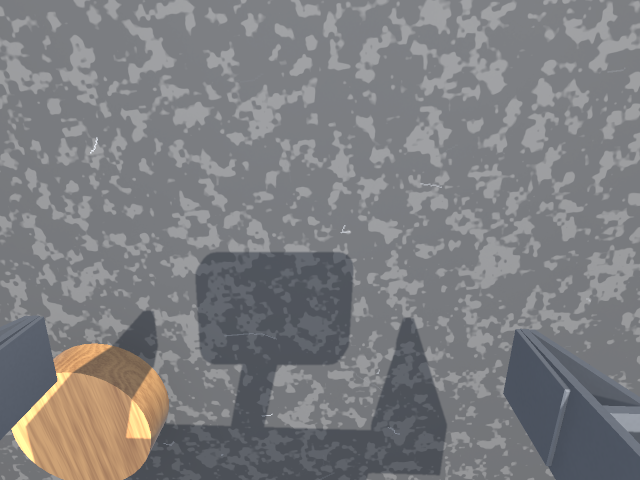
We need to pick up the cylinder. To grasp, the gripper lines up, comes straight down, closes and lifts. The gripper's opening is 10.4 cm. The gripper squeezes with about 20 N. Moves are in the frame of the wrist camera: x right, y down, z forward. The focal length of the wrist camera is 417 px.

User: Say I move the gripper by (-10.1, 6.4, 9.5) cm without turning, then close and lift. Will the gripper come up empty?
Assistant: No

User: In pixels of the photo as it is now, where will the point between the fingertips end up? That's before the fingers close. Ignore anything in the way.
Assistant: (77, 438)

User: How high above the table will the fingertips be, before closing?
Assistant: 1.2 cm

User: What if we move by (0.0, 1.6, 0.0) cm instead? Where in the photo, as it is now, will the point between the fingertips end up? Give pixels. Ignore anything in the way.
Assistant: (278, 426)

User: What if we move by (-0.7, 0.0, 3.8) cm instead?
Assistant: (268, 322)
